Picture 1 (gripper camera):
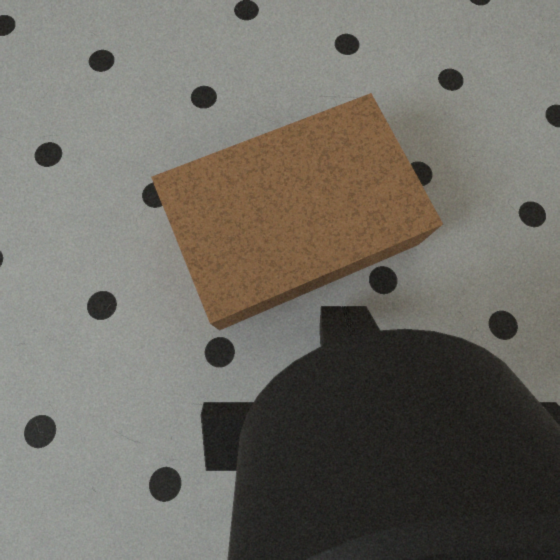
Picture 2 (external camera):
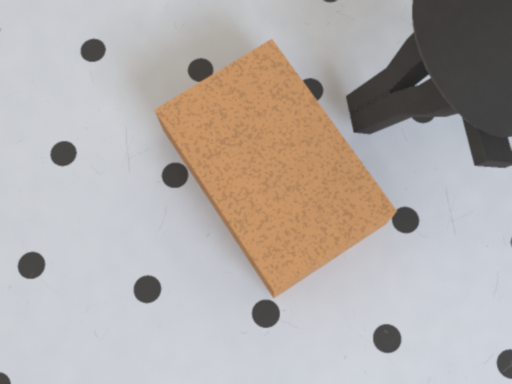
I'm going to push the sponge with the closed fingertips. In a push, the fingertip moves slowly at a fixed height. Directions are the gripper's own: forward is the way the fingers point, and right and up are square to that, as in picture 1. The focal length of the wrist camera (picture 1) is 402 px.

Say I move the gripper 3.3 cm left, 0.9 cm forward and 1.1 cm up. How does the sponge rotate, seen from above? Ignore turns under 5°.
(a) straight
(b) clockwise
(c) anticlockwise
b

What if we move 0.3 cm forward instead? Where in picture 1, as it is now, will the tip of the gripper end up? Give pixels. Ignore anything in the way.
(341, 315)

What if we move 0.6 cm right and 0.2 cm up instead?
(356, 313)

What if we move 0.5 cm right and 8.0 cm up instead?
(376, 114)

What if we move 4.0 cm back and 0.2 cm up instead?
(362, 375)
